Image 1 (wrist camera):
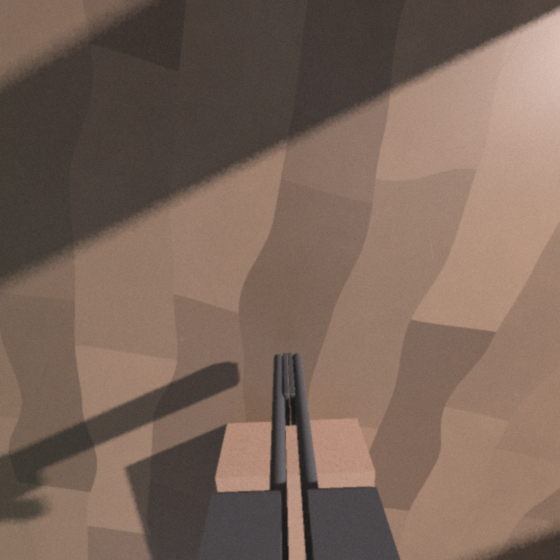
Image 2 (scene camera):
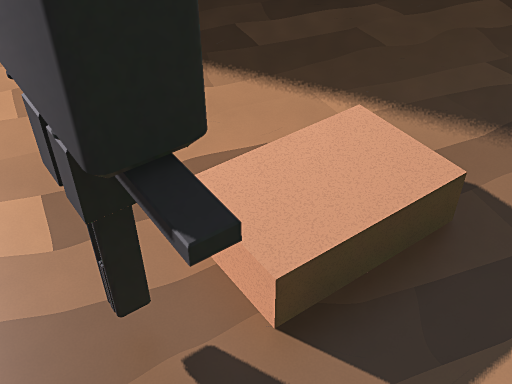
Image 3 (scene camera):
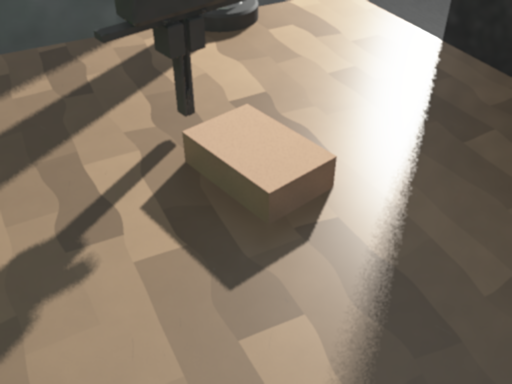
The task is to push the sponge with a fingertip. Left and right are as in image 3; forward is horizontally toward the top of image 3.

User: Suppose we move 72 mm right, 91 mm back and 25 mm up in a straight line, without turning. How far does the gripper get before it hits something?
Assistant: About 37 mm
